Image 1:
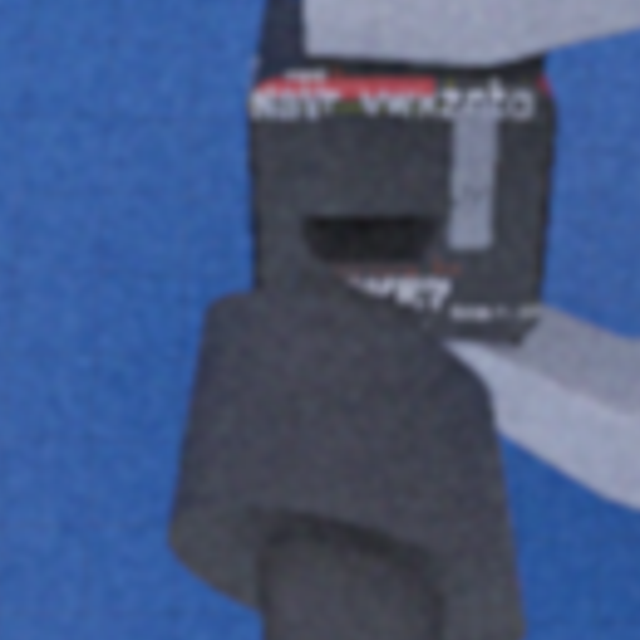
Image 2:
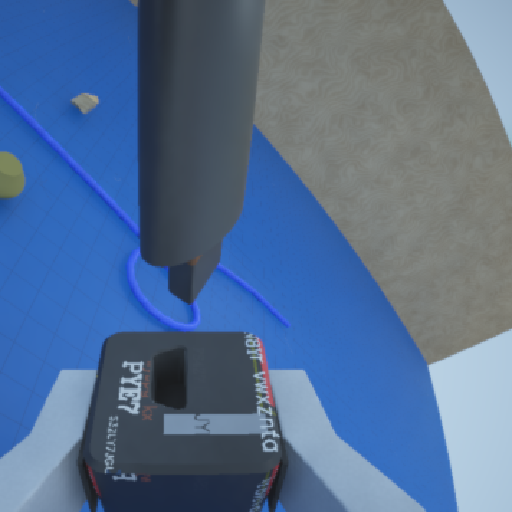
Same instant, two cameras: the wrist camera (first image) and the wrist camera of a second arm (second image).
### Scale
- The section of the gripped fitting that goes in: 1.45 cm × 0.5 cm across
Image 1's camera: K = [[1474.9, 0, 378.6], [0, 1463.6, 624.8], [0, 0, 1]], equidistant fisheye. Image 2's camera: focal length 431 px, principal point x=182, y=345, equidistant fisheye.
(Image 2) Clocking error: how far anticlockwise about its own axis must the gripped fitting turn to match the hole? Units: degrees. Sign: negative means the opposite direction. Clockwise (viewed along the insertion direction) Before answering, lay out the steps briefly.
Across its tip, its midline runs from x=180, y=274 to x=206, y=282
Matched to the hole, that would run from x=179, y=277 to x=207, y=278
So it's rolled about 22° clockwise
Answer: 22
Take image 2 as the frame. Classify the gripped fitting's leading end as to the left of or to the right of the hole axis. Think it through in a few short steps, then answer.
Tip at x=193, y=278, hole at x=168, y=375
Gap along the axis ≈ 22.0 mm
Pushed straight in, it lands at x=191, y=367
Its miss has a component of 23.0 px to the right
Scale that way ≈ 4.99 px/mm
Offset = 23.0 / 4.99 = 4.6 mm
Answer: Right
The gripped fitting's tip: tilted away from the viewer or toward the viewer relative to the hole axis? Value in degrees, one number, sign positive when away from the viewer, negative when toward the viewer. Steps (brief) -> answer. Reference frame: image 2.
Tip at x=193, y=278
30 mm back along its center line: x=204, y=98
If it were straight, that would be at x=196, y=98
The difference has a component of 0.0 px away from the viewer
At about 1.47 px/mm, that's 0.0 / 1.47 = 0.0 mm
Its rear end leans asin(0.0 / 30) = 0° that way
Answer: 0
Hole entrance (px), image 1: x=369, y=242
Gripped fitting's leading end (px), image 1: x=351, y=303
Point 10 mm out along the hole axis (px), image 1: x=370, y=283
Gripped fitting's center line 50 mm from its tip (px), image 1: x=351, y=616
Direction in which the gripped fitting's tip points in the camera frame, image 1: [-0.01, -0.66, 0.75]
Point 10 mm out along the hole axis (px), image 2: x=167, y=339
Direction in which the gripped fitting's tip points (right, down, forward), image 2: [-0.04, 0.72, 0.70]
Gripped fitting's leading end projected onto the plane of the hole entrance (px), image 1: x=351, y=208
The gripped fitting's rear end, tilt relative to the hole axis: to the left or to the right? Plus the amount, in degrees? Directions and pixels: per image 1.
0 degrees
